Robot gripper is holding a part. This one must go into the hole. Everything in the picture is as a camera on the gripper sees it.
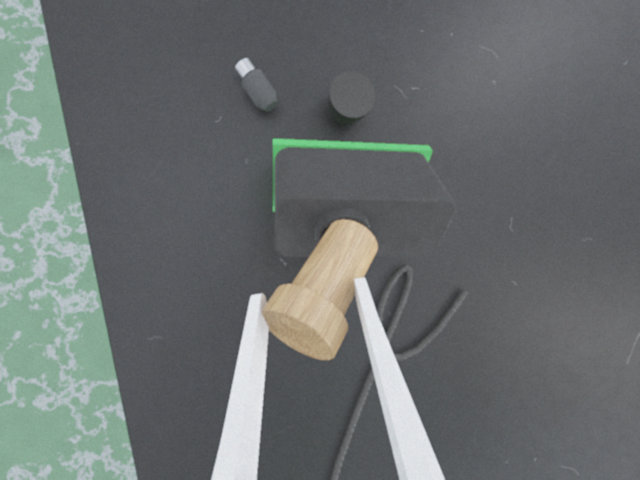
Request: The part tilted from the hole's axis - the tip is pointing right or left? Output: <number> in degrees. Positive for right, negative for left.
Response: +34
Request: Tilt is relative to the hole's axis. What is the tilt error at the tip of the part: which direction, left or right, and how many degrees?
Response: Right, 34°
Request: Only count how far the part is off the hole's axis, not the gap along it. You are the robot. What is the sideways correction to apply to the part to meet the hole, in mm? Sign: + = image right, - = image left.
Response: -5.5 mm
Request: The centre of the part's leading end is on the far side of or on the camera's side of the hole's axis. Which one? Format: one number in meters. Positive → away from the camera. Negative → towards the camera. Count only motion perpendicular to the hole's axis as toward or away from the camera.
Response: -0.0089
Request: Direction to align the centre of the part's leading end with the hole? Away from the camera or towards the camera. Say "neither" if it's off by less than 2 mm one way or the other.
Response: Away
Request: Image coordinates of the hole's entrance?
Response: (343, 238)
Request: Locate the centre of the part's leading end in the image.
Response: (354, 236)
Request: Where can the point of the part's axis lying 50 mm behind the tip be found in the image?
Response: (306, 318)
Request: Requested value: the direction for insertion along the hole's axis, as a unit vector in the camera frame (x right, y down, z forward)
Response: [-0.10, -0.69, 0.72]
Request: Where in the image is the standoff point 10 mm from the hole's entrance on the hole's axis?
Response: (346, 251)
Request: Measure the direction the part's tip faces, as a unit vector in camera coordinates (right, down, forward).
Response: [0.46, -0.69, 0.56]
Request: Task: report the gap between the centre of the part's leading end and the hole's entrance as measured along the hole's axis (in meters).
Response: 0.0096 m
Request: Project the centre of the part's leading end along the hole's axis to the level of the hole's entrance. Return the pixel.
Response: (351, 224)
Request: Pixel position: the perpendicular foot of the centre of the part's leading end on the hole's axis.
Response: (346, 251)
